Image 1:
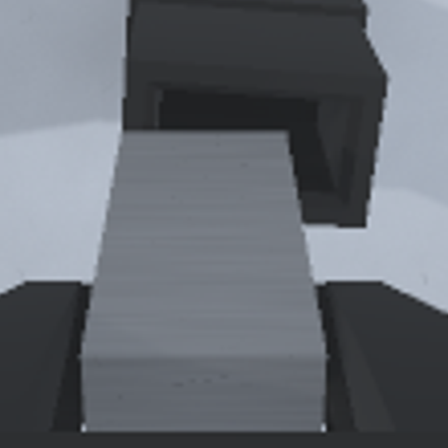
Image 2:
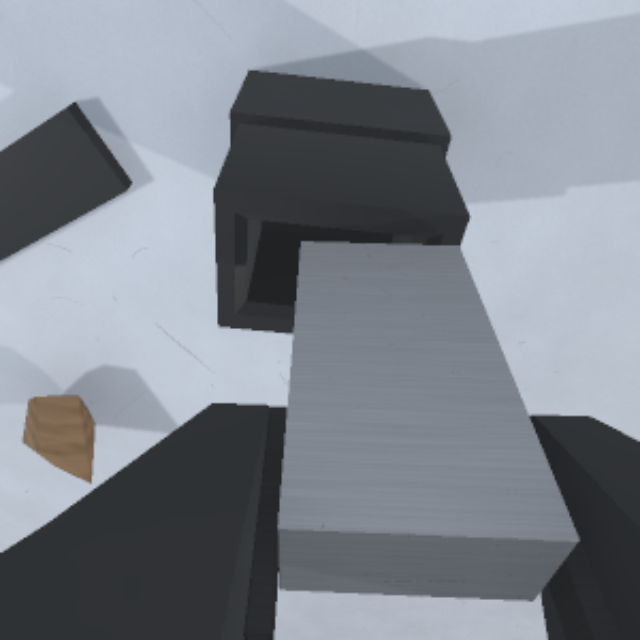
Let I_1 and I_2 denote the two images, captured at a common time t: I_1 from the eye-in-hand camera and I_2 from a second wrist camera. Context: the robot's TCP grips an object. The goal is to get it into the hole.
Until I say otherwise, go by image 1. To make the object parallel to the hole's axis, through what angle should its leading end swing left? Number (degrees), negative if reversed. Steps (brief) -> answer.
Leading end at [203, 165]
50 mm back along its center line: [203, 360]
If it were straight, that would be at [205, 350]
The difference has a component of 2.4 px left
At about 8.46 px/mm, that's 2.4 / 8.46 = 0.3 mm
Its back end leans asin(0.3 / 50) = 0° that way
Final answer: 0
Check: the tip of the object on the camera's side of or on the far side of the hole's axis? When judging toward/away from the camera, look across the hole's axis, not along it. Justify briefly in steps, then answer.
Image 1: leading end at [203, 165], hole at [249, 147]
Image 2: leading end at [375, 275], hole at [331, 277]
Let g be the gap along the axis, d the offset away from image 1's camera, and s the offset to the right in image 1
s ≈ -7.9 mm
In image 1 it looks 2.1 mm out along the axis: 0.42 g + 0.91 d + 0.05 s = 2.1
In image 2 it looks -0.2 mm out along the axis: 0.52 g - 0.85 d = -0.2
Solving: g = 2.3 mm, d = 1.7 mm
Final answer: Far side
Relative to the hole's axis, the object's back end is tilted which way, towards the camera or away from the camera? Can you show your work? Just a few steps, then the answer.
Leading end at [203, 165]
50 mm back along its center line: [203, 360]
If it were straight, that would be at [205, 350]
The difference has a component of 10.5 px away from the camera
At about 7.05 px/mm, that's 10.5 / 7.05 = 1.5 mm
Its back end leans asin(1.5 / 50) = 2° that way, so its leading end points towards the camera
Final answer: Away
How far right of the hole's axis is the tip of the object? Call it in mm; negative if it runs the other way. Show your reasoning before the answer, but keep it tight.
Leading end at [203, 165], hole at [249, 147]
Gap along the axis ≈ 2.4 mm
Pushed straight in, it lands at [203, 158]
Its miss has a component of 46.8 px left
Scale that way ≈ 5.93 px/mm
Offset = 46.8 / 5.93 = 7.9 mm
Final answer: -7.9
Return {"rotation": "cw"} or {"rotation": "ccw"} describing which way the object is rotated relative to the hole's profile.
{"rotation": "ccw"}
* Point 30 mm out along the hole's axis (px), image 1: [260, 237]
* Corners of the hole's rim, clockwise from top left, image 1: [157, 92], [351, 106], [338, 198], [151, 186]
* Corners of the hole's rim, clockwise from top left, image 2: [246, 224], [429, 243], [405, 322], [245, 307]
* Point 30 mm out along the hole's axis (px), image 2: [331, 388]
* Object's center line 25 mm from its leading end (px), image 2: [387, 363]
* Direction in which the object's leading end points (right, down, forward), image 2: [0.04, -0.69, 0.72]
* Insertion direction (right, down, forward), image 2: [0.04, -0.72, 0.70]
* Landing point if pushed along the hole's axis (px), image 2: [374, 268]
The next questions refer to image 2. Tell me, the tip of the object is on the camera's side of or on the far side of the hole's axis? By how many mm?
1.1 mm to the camera's side
